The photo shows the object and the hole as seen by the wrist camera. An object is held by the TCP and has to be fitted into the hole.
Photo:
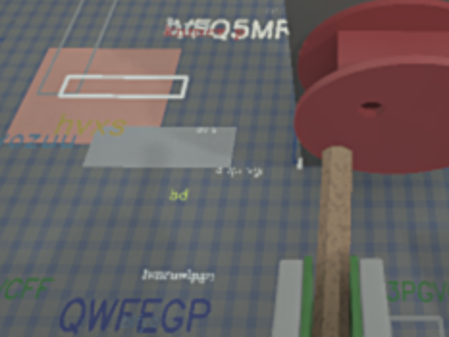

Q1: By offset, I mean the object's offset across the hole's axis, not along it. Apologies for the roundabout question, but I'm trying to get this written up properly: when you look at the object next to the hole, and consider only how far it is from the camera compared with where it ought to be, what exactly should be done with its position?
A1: Move it farther from the camera
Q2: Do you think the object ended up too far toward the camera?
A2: Yes
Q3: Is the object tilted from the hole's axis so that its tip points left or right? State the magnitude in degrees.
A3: 2° right
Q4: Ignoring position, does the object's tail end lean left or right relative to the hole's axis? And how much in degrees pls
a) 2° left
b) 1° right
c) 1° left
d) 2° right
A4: a
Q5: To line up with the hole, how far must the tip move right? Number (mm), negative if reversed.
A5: +9
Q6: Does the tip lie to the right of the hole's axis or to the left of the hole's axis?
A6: Left
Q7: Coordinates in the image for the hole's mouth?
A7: x=371, y=109
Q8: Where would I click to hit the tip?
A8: x=337, y=152
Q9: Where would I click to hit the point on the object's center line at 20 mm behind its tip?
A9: x=334, y=238
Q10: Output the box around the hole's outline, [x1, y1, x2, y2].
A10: [357, 102, 384, 116]
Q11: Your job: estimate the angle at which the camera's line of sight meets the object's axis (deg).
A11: 63
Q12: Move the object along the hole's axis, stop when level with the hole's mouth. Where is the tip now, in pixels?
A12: x=337, y=102
